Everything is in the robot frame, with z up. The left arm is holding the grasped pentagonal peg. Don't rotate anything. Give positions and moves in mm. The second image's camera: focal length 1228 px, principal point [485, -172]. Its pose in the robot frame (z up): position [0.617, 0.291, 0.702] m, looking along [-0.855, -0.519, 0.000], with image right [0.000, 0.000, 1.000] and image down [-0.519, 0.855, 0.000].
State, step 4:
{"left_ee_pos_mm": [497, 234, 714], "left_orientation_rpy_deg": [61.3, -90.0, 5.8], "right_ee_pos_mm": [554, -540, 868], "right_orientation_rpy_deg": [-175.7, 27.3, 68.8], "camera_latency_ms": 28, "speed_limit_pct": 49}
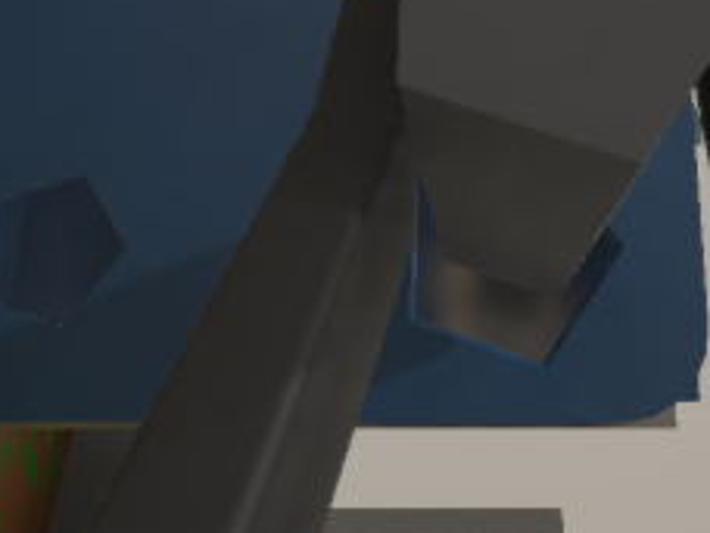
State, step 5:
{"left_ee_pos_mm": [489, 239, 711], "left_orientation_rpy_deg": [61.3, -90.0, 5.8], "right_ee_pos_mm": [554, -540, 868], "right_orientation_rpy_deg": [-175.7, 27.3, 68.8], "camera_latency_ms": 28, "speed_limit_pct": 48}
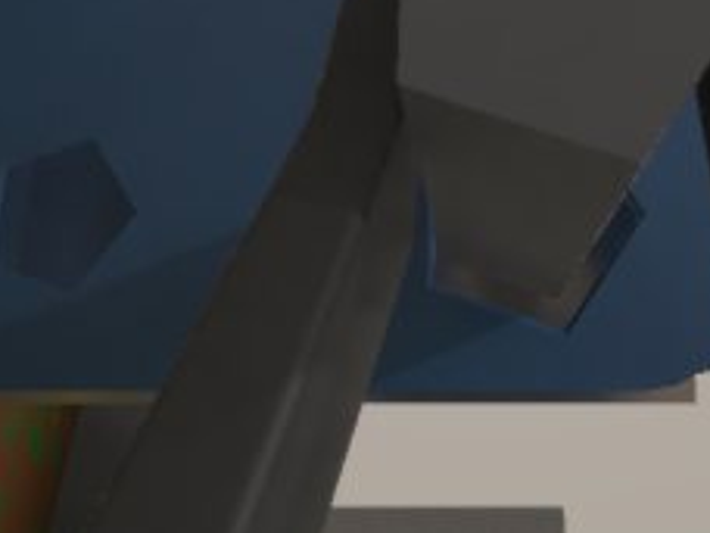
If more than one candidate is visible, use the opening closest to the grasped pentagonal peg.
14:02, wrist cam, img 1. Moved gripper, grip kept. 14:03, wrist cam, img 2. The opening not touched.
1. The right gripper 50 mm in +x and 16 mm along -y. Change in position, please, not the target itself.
[50, -16, 0]
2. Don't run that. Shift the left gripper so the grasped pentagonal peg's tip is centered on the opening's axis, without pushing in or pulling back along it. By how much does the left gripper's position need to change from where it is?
[0, 2, 0]
